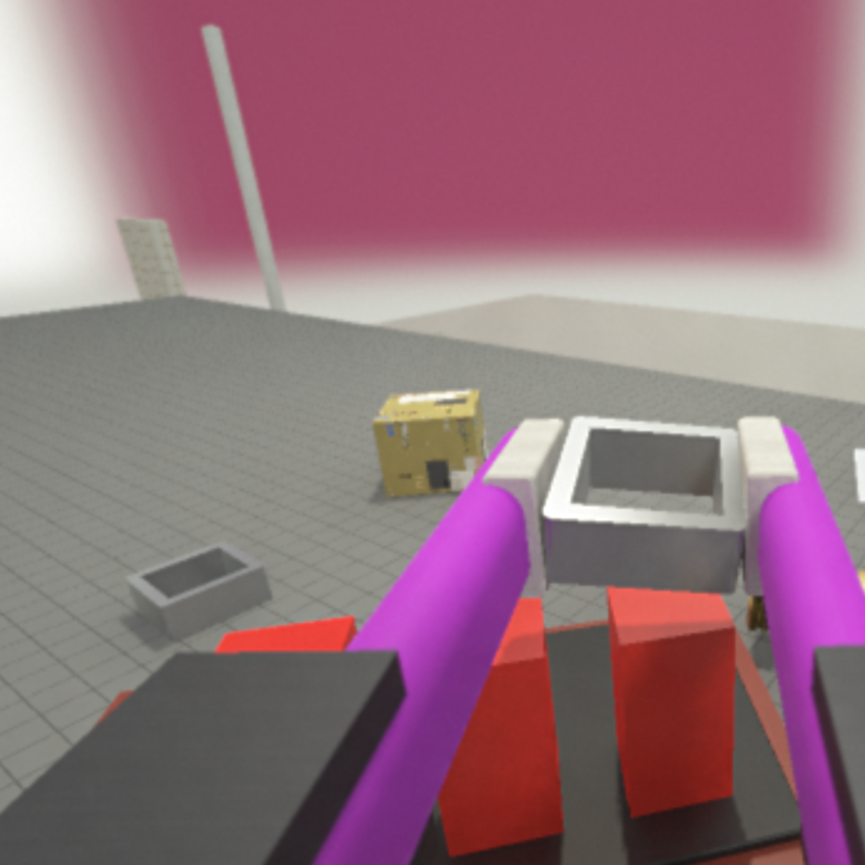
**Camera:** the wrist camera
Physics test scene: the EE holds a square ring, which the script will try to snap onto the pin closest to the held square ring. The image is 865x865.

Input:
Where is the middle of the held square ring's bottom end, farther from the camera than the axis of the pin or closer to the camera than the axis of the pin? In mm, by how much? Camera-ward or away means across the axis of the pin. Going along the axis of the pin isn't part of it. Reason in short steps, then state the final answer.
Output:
Leading end at (647, 530), pin at (667, 602)
Gap along the axis ≈ 24.0 mm
Pushed straight on, it lands at (651, 631)
Its miss has a component of 27.6 px closer to the camera
Scale that way ≈ 2.7 px/mm
Offset = 27.6 / 2.7 = 10.2 mm
Final answer: closer, 10.2 mm
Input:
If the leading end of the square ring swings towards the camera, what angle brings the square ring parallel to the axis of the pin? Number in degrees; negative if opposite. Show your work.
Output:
If it were straight, the square ring would be seen about 62° from end-on
It's seen about 51° from end-on
Its top leans 62 - 51 = 11° closer to the camera, so its leading end points farther from the camera
Final answer: 11
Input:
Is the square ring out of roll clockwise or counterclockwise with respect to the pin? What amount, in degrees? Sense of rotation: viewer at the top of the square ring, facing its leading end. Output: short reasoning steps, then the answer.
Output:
Across its leading end, its midline runs from (561, 524) to (732, 536)
Matched to the pin, that would run from (560, 537) to (729, 524)
So it's rolled about 14° clockwise
Final answer: clockwise, 14°
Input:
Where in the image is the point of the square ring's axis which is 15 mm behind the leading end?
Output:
(651, 467)
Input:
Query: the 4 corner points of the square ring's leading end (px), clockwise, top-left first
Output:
(574, 476), (729, 488), (736, 596), (544, 584)
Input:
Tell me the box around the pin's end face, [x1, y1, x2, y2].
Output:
[605, 567, 735, 644]
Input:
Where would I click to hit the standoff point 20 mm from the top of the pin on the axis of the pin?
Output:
(665, 524)
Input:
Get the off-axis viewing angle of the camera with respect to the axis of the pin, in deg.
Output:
56°
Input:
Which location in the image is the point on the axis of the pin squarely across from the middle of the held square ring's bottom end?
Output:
(664, 507)
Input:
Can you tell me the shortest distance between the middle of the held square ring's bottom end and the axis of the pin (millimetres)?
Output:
10.9 mm
